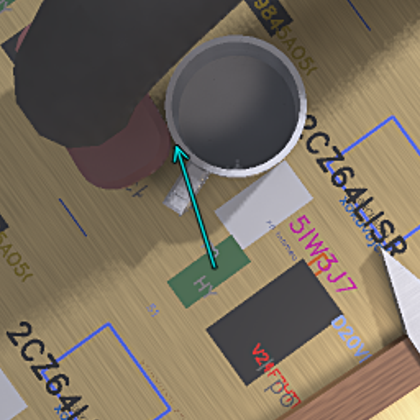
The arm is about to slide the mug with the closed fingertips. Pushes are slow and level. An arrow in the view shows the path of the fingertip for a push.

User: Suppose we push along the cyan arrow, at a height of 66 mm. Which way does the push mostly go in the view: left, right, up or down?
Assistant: up

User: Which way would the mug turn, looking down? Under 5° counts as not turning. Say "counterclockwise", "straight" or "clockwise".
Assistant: clockwise
